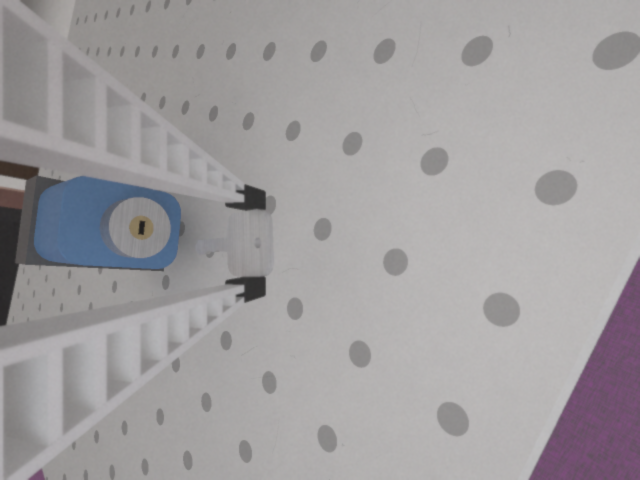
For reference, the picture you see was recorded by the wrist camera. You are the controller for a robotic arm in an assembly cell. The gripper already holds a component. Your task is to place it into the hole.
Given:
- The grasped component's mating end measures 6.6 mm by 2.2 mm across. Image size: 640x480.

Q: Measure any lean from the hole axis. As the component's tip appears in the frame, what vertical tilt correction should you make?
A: Tip tilted up
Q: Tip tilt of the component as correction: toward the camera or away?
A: As correction, the tip should be tilted 1.9° toward the camera.
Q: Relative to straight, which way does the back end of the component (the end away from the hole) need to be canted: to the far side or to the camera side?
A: Far side
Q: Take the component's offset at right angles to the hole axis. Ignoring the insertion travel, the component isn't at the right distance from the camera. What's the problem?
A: It's too far from the camera.
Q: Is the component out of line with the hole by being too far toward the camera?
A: No
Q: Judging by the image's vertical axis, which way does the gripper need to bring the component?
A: Up
